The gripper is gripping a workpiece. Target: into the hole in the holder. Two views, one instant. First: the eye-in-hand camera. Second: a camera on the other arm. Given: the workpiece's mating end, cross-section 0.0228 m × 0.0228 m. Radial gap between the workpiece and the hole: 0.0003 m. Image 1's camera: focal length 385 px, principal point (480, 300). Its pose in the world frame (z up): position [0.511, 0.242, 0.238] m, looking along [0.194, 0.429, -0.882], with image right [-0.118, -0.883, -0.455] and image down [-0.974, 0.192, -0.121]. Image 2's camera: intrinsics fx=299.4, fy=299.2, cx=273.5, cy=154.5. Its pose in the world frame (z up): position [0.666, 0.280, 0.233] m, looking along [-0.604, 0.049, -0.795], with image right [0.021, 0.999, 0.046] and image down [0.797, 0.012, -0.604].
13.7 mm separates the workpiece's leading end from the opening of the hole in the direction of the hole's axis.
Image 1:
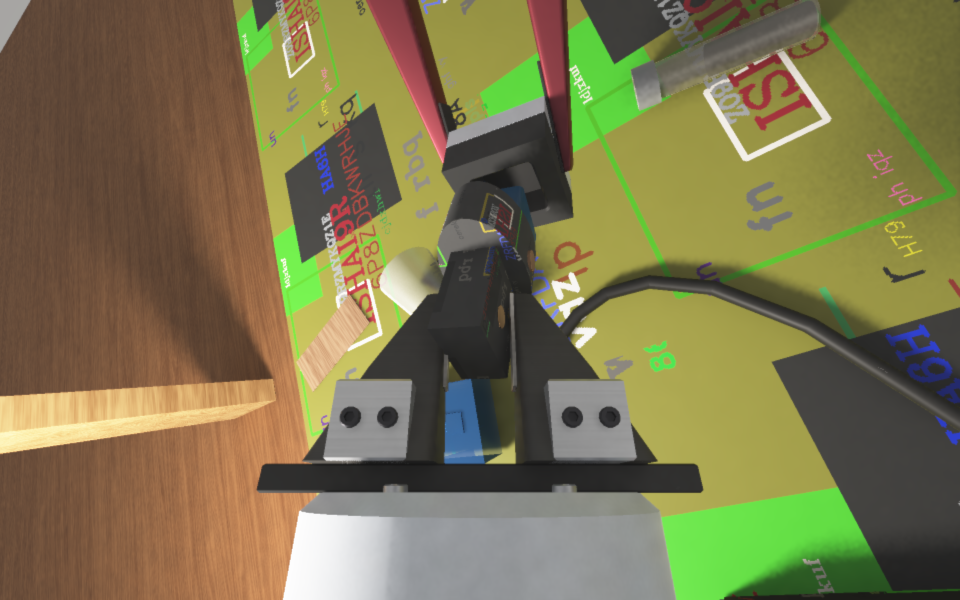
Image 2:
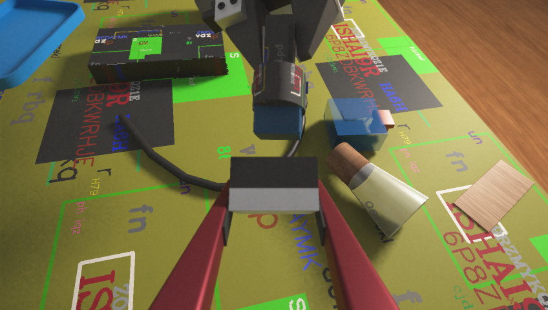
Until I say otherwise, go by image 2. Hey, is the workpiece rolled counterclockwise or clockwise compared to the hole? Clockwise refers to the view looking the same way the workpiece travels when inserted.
clockwise
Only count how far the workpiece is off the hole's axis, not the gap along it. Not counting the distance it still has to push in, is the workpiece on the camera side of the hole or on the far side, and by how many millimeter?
On the camera side, 4.0 mm.
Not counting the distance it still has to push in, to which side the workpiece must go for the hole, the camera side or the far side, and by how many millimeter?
To the far side, 4.0 mm.
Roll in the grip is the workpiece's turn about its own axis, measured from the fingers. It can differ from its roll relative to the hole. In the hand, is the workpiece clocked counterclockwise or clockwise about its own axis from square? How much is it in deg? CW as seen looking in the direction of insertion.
counterclockwise, 18°
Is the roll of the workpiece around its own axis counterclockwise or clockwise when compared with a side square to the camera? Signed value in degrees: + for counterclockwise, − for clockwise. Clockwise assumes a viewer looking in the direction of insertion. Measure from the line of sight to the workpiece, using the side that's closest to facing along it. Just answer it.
-5
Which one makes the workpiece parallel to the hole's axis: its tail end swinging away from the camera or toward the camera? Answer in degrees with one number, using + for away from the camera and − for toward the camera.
8
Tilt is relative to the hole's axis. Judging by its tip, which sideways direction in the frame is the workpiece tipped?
Left
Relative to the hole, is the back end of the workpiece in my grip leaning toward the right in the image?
Yes
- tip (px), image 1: (499, 216)
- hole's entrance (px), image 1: (510, 196)
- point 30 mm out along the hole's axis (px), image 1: (507, 257)
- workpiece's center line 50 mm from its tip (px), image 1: (475, 329)
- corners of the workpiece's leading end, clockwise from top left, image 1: (461, 196), (521, 185), (535, 235), (480, 242)
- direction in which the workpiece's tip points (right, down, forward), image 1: [0.16, -0.76, 0.62]
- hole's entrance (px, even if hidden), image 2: (273, 165)
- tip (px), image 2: (278, 137)
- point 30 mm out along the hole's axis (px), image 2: (273, 110)
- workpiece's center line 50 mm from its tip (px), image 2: (281, 42)
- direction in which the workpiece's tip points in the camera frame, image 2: [-0.03, 1.00, -0.09]
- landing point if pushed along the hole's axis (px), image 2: (278, 163)
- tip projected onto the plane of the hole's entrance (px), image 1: (501, 189)
